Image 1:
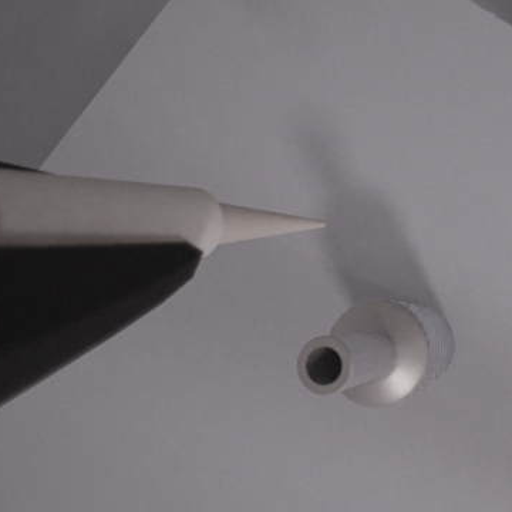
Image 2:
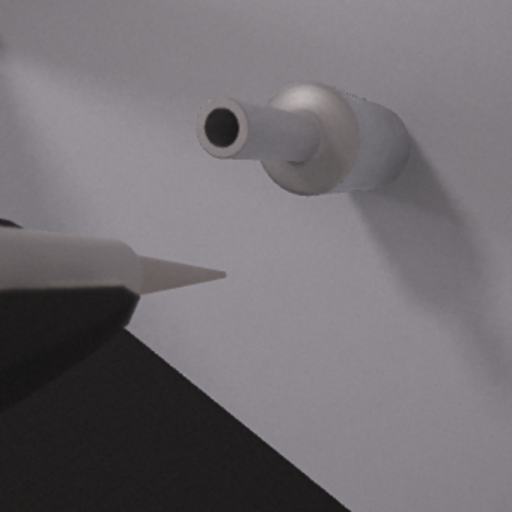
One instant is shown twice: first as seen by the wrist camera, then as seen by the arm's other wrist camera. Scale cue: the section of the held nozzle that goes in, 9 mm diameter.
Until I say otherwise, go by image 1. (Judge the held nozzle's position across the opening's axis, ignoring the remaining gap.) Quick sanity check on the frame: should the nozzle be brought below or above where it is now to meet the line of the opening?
Below
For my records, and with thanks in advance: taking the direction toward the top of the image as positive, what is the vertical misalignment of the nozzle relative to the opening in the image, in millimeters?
+37.5 mm
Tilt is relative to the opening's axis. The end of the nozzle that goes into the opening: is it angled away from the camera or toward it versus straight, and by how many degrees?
Toward the camera, 7°
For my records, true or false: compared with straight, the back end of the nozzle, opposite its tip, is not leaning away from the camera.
False
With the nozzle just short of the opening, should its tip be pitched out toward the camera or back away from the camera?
Back away from the camera
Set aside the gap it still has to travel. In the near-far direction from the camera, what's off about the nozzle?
It's too far from the camera.
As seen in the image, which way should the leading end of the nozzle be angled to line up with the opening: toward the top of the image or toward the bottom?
bottom
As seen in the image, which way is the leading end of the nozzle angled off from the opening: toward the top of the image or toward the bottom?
top
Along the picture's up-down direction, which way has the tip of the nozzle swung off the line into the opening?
Upward
